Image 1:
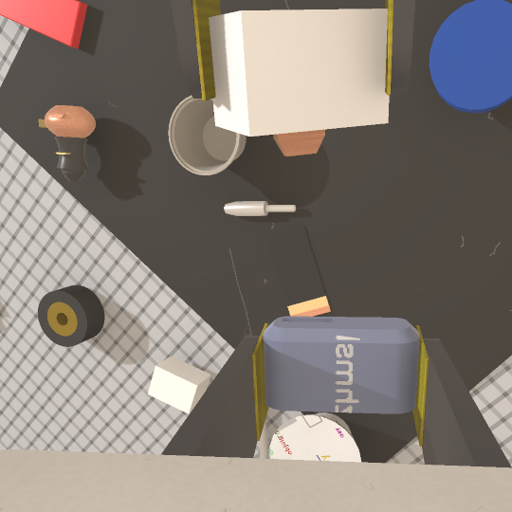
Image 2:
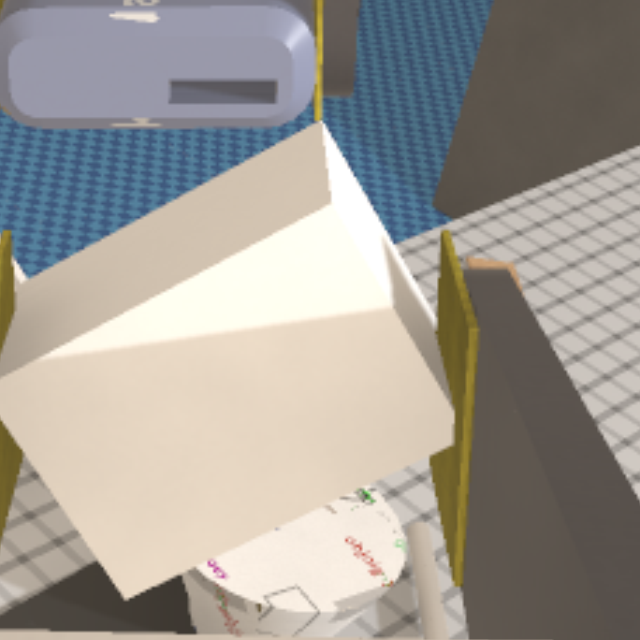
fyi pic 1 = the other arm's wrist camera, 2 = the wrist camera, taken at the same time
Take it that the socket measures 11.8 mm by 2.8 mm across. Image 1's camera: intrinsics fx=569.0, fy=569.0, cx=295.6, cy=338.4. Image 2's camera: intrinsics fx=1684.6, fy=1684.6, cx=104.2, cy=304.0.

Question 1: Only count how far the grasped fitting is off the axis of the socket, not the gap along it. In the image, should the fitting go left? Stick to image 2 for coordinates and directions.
Yes
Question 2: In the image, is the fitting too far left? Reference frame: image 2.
No
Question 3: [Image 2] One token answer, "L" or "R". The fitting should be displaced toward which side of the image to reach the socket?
L
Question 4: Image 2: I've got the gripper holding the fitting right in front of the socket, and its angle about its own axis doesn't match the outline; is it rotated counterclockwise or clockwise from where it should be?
It's rotated 30° counterclockwise from where it should be.
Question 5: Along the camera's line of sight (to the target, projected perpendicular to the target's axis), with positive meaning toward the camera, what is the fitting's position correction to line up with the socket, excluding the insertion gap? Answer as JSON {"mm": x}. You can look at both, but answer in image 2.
{"mm": 1.6}
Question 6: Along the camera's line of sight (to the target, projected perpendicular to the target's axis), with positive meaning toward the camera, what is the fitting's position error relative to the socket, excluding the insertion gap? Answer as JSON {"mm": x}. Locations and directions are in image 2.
{"mm": -1.6}
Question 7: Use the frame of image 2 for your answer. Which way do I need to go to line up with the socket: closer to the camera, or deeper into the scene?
Closer to the camera.
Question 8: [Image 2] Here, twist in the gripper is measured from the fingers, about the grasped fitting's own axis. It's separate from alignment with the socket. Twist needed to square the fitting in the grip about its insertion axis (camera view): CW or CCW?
CW
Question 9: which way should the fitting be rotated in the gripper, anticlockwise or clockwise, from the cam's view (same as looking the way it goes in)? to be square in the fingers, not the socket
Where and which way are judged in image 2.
clockwise
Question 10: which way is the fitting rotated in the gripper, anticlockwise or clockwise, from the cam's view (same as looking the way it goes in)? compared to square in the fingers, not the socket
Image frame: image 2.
anticlockwise
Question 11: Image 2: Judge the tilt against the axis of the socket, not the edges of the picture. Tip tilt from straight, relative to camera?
9° away from the camera.
